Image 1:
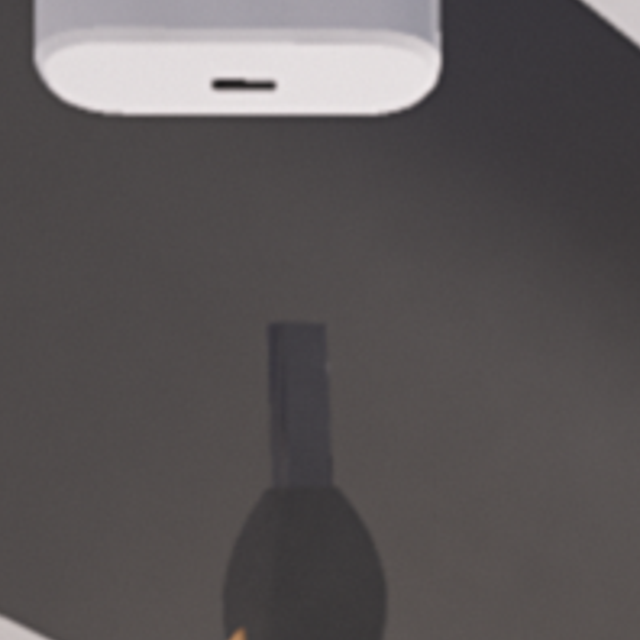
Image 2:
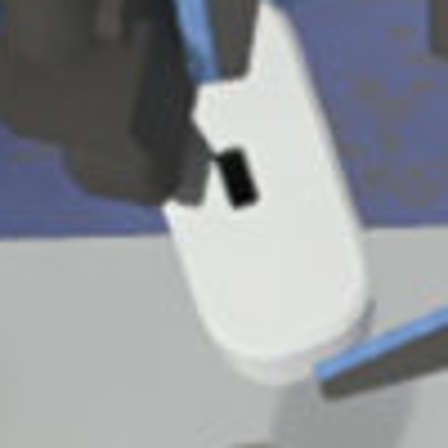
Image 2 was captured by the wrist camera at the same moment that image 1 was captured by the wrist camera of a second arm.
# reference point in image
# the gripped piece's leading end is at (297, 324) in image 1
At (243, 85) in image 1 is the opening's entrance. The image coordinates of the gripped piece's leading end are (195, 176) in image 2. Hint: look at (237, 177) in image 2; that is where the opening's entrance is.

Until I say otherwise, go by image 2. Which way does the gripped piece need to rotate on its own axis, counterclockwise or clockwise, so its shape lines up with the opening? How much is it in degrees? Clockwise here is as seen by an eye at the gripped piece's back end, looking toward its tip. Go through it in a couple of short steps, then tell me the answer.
Across its tip, its midline runs from (188, 208) to (202, 144)
Matched to the opening, that would run from (205, 206) to (185, 146)
So it's rolled about 32° clockwise
Answer: Counterclockwise, 32°
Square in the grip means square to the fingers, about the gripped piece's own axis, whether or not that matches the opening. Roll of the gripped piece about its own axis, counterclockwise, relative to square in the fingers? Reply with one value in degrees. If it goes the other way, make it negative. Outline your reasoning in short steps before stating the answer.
Across its tip, its midline runs from (188, 208) to (202, 144)
Square in the fingers, that would run from (197, 208) to (193, 144)
So it's rolled about 16° clockwise
Answer: -16
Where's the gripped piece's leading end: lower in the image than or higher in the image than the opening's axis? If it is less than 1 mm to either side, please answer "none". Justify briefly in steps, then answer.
Tip at (195, 176), opening at (237, 177)
Gap along the axis ≈ 24.4 mm
Pushed straight in, it lands at (220, 234)
Its miss has a component of 56.6 px toward the bottom of the picture
Scale that way ≈ 9.12 px/mm
Offset = 56.6 / 9.12 = 6.2 mm
Answer: Lower
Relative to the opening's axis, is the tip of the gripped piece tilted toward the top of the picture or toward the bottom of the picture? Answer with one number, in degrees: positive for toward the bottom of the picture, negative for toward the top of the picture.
-2
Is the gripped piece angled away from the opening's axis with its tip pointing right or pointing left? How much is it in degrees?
Right, 3°
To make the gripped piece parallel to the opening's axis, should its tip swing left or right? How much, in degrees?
Left, 3°
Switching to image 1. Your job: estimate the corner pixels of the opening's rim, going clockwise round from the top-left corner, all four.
(211, 79), (274, 79), (275, 91), (213, 91)
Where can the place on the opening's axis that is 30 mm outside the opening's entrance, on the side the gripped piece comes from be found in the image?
(244, 371)
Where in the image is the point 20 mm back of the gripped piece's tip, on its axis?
(303, 519)
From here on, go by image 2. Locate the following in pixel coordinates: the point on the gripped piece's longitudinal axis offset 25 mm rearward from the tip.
(145, 110)
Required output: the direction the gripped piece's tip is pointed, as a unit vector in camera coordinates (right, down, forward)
[0.12, -0.05, 0.99]
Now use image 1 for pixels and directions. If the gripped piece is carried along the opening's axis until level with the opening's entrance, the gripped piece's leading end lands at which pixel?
(294, 99)
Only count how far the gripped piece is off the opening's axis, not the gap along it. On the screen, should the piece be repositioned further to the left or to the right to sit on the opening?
It should be repositioned further to the left.
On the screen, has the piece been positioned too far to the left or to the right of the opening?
It has been positioned too far to the right.
